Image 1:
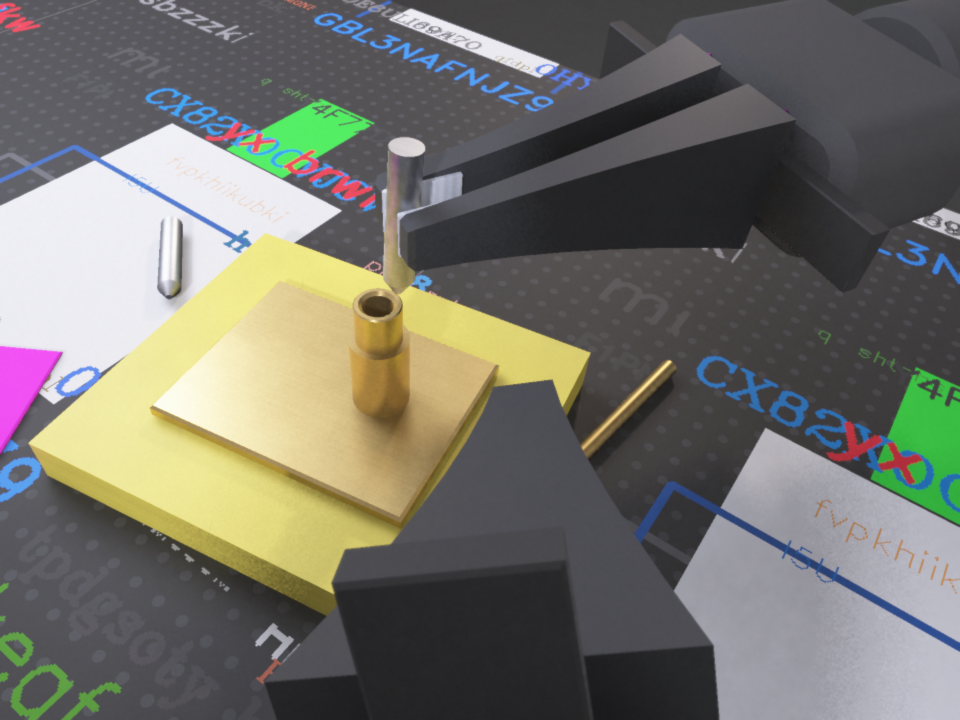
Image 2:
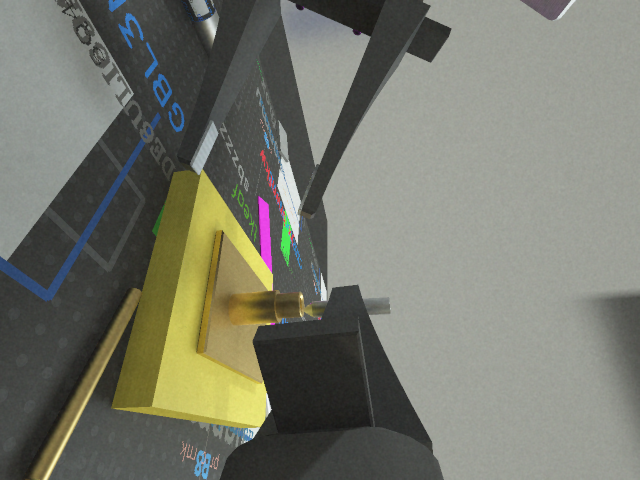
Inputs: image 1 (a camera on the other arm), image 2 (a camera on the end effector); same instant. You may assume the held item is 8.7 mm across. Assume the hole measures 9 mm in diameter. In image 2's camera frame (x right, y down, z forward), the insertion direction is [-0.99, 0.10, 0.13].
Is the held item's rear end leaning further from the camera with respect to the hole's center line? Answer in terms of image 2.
No
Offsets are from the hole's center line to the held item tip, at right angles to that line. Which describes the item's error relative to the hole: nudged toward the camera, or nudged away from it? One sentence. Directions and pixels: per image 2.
It's nudged toward the camera.
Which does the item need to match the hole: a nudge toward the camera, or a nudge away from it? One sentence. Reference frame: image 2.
It needs a nudge away from the camera.
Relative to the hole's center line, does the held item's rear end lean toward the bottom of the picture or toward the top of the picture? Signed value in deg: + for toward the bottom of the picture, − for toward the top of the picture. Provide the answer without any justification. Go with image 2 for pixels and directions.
+1.5
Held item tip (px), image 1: (397, 292)
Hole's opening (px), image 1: (377, 303)
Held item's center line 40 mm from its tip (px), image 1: (405, 167)
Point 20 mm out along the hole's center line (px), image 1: (375, 247)
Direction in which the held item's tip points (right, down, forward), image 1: [-0.12, 0.70, 0.71]
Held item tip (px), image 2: (304, 309)
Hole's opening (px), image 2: (301, 304)
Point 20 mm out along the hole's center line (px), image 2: (337, 301)
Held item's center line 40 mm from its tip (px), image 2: (378, 306)
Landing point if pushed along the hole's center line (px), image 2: (300, 310)
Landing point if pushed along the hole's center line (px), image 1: (397, 298)
